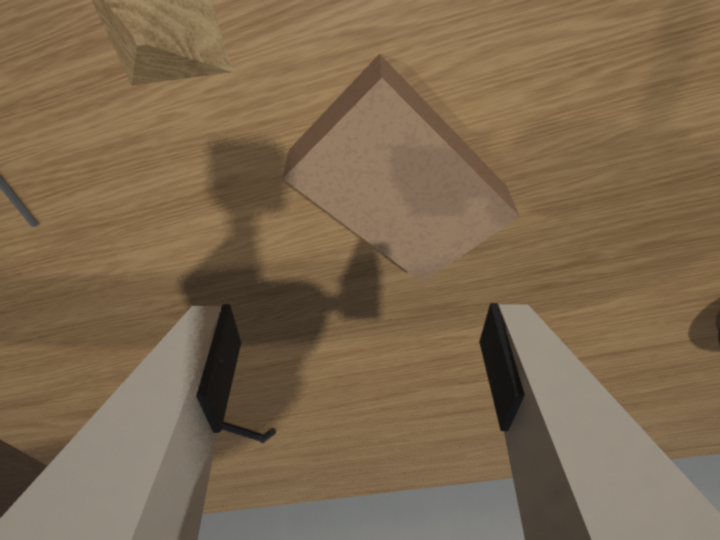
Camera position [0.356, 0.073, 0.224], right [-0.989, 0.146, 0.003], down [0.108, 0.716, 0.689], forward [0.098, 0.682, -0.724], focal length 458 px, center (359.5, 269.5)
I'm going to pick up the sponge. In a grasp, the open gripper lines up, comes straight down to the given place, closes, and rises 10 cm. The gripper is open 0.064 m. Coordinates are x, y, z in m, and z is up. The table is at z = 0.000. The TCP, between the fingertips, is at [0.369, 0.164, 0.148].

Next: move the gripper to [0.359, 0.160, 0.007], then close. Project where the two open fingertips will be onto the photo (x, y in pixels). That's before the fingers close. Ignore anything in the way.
[312, 86] and [447, 85]

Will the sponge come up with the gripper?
No

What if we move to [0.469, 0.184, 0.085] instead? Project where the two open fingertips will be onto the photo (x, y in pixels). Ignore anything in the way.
[47, 259] and [204, 258]

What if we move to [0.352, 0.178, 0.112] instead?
[322, 262] and [515, 262]

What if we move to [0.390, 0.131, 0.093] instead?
[169, 121] and [381, 120]

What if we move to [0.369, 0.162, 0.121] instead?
[251, 248] and [466, 247]

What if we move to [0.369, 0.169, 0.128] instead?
[254, 283] and [469, 282]

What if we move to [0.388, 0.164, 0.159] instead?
[155, 366] and [417, 365]

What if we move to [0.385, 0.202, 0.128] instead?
[240, 354] and [423, 353]

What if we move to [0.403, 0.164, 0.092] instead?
[174, 210] and [355, 209]
